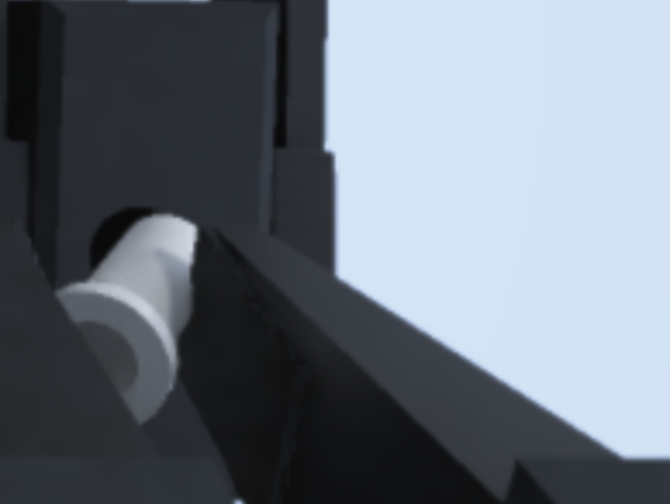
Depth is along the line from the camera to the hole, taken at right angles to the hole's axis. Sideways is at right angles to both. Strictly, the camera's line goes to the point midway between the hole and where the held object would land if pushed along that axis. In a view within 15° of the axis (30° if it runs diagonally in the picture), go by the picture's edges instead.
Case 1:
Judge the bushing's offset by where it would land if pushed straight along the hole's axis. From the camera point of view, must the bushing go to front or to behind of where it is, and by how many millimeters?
To behind, 1 mm
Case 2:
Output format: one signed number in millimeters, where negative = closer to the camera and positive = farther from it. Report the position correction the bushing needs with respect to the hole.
1
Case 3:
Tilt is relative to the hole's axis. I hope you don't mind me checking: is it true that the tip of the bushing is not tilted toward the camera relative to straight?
Yes
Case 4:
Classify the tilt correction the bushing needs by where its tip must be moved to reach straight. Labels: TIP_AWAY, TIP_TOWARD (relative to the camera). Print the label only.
TIP_TOWARD
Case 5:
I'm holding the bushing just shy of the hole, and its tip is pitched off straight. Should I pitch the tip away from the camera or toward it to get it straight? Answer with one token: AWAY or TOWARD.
TOWARD
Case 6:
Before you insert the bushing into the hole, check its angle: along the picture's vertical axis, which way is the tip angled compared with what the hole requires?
Up
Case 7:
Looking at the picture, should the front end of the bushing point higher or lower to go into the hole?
lower
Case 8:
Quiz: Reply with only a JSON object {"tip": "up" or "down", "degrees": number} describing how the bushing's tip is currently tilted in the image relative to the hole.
{"tip": "up", "degrees": 24}
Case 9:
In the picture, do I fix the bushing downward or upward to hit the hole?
Fix it downward in the picture.
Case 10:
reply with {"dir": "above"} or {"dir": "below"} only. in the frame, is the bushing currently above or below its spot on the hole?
{"dir": "above"}
